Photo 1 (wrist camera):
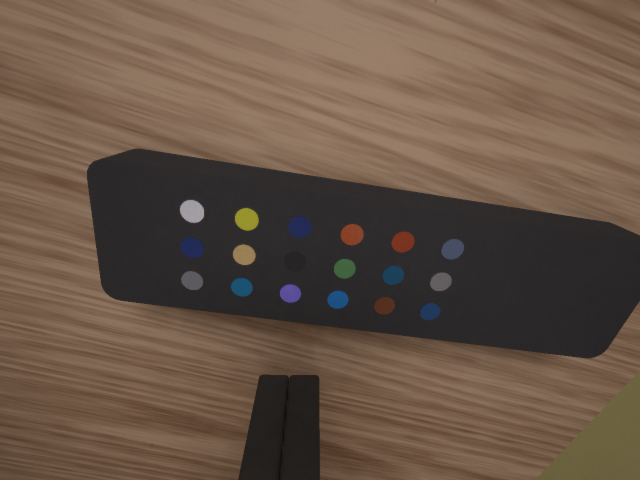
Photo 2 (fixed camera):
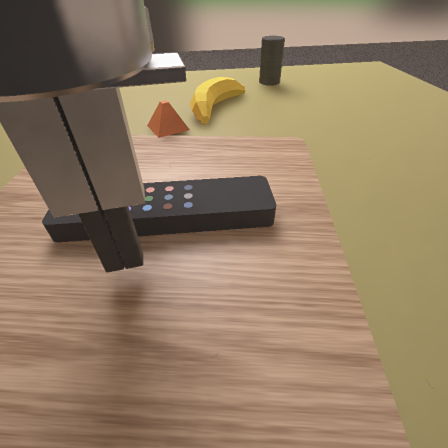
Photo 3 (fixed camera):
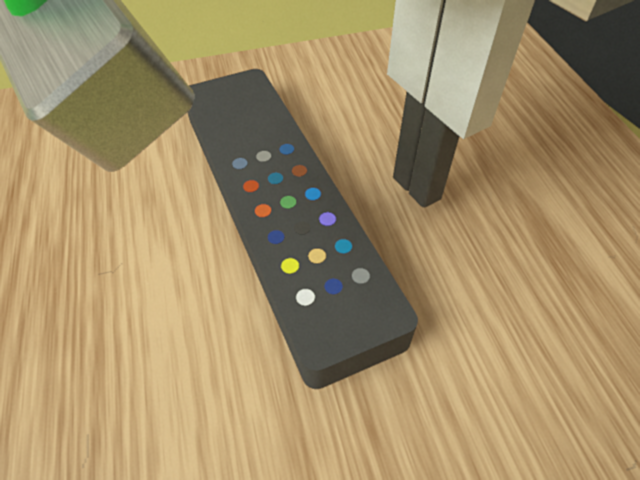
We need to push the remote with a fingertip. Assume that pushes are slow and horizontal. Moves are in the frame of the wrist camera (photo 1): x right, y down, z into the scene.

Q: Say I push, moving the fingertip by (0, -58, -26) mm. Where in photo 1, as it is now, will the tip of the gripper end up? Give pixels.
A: (283, 244)

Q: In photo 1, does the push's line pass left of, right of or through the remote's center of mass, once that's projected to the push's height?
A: Left of it

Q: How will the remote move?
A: It slides, and turns clockwise by about 20° (seen from above).
